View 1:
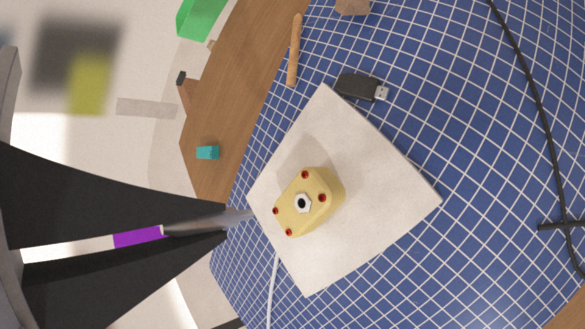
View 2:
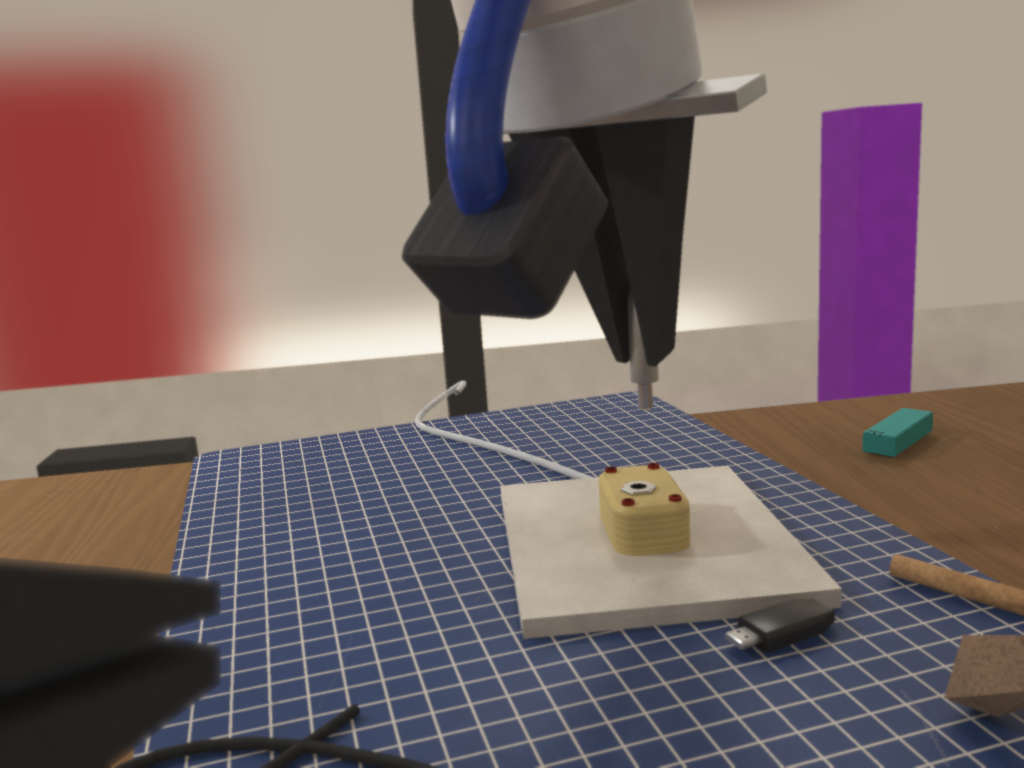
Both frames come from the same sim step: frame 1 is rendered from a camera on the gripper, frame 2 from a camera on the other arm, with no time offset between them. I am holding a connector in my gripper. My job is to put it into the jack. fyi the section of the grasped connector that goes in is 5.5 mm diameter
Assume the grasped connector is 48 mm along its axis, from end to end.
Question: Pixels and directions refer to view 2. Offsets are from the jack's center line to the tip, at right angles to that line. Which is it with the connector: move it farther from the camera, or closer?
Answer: Move it closer to the camera, 13 mm.
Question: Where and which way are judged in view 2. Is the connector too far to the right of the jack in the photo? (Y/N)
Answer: Y
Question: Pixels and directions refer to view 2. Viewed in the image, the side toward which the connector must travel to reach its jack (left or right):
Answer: Left
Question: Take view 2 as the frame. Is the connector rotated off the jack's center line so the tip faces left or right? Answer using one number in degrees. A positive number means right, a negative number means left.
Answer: 0
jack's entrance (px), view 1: [301, 203]
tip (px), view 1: [251, 213]
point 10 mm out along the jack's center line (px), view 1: [289, 205]
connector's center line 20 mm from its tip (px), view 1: [218, 219]
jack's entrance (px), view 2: [638, 486]
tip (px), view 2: [645, 408]
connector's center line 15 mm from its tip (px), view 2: [644, 369]
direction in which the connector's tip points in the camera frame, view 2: [0.07, 0.97, 0.24]
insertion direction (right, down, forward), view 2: [0.07, 0.97, 0.24]
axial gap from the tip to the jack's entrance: 26 mm
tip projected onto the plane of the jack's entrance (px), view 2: [647, 474]
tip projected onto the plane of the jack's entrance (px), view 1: [285, 207]
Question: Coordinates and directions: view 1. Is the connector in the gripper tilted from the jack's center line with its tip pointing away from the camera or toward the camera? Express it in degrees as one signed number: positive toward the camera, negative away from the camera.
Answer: 0
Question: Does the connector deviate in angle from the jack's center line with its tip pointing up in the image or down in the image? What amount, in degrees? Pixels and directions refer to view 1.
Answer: 0°
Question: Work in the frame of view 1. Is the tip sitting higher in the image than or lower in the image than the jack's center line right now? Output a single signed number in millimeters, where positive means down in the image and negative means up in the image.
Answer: 0
